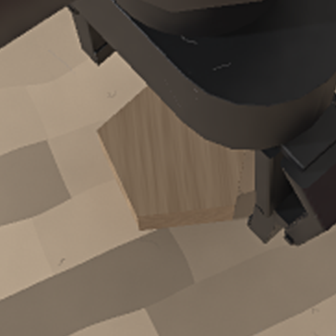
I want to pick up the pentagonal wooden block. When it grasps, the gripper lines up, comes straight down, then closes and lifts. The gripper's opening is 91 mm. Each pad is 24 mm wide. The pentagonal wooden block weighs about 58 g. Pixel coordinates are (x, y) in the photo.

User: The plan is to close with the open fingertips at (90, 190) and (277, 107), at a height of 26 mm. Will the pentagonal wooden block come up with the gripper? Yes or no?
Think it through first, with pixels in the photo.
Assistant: Way in: clear.
The fingers overlap it by 5 mm from their tips.
Width at the pads: 65 mm
Once gripped, the pads press on it head-on.
Weight: about 58 g
Center of mass: (178, 154), 2 mm horizontally from the middle of where it's gripped
The pads can hold that.
Answer: Yes
